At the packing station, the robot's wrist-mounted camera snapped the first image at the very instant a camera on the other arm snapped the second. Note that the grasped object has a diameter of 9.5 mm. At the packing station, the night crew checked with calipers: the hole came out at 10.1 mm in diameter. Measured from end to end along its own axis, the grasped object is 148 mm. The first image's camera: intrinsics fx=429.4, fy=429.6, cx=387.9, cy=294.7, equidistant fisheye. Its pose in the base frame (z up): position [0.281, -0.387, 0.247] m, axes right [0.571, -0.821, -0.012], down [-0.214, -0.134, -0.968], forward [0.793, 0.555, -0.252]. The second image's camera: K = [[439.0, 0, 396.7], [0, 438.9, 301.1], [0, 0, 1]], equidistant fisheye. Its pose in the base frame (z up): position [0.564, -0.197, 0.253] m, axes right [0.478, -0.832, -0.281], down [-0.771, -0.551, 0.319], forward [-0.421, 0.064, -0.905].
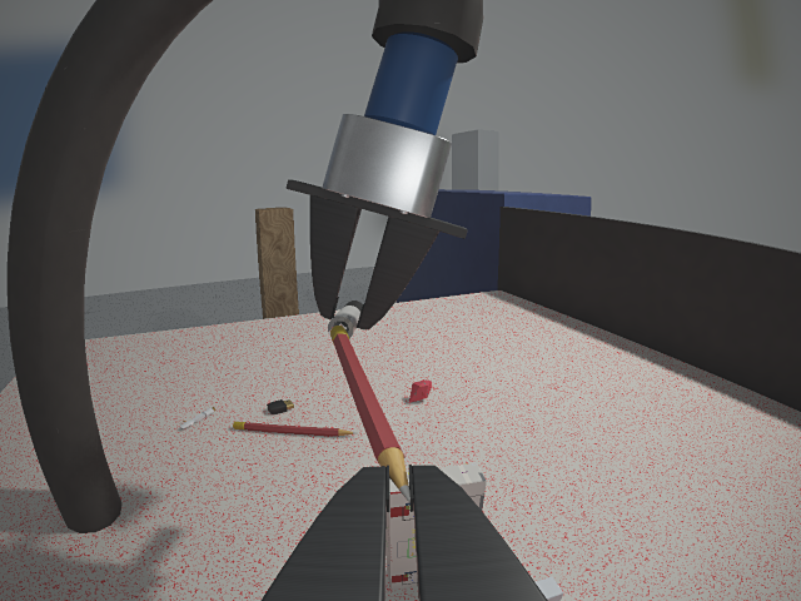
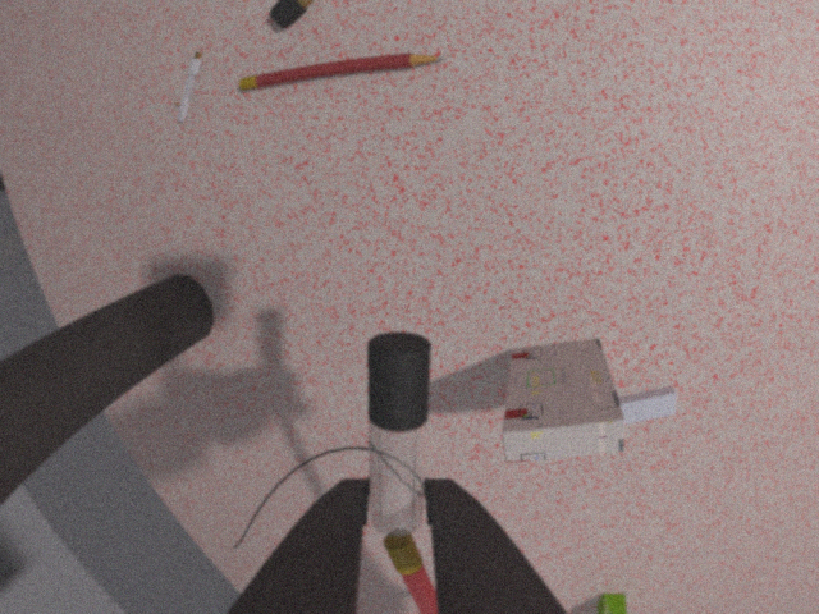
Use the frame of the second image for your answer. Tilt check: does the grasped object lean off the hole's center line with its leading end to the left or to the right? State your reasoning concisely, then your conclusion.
Leading end at (396, 537)
30 mm back along its center line: (422, 591)
If it were straight, that would be at (395, 593)
The difference has a component of 26.8 px to the right
At about 2.84 px/mm, that's 26.8 / 2.84 = 9.4 mm
Its back end leans asin(9.4 / 30) = 18° that way, so its leading end points to the left
Answer: Left
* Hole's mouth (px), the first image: (340, 329)
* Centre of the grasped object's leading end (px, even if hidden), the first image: (338, 332)
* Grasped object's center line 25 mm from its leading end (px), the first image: (344, 347)
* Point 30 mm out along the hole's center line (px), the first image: (330, 341)
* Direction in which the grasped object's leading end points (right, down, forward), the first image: [-0.24, -0.23, 0.94]
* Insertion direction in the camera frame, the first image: [0.07, -0.15, 0.99]
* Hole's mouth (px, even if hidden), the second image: (396, 518)
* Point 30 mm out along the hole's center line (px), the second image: (395, 580)
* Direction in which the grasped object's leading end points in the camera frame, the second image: [-0.30, -0.93, -0.22]
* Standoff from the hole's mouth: 8.2 mm
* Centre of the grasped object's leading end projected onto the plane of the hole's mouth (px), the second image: (396, 518)
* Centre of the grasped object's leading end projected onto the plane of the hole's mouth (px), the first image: (340, 329)
